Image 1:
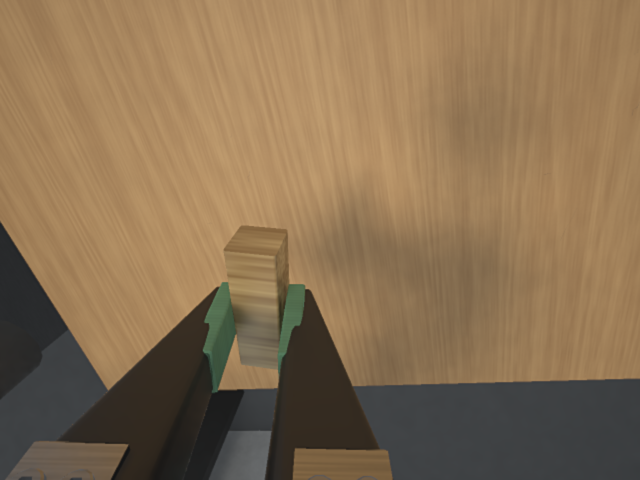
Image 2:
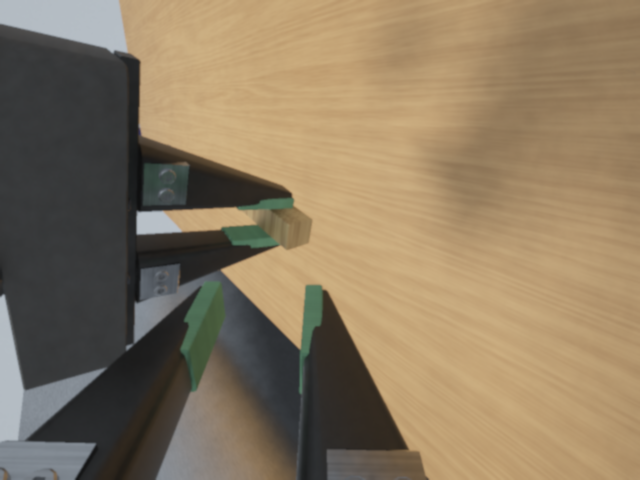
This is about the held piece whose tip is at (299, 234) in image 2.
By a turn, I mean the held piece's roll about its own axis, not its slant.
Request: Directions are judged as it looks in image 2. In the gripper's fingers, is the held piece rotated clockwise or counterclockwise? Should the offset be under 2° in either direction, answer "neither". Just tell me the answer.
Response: counterclockwise
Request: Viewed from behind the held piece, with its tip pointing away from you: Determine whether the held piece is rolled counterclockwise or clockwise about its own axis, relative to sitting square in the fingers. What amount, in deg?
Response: clockwise, 8°
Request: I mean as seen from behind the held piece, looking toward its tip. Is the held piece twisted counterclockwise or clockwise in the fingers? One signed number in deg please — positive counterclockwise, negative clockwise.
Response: -8
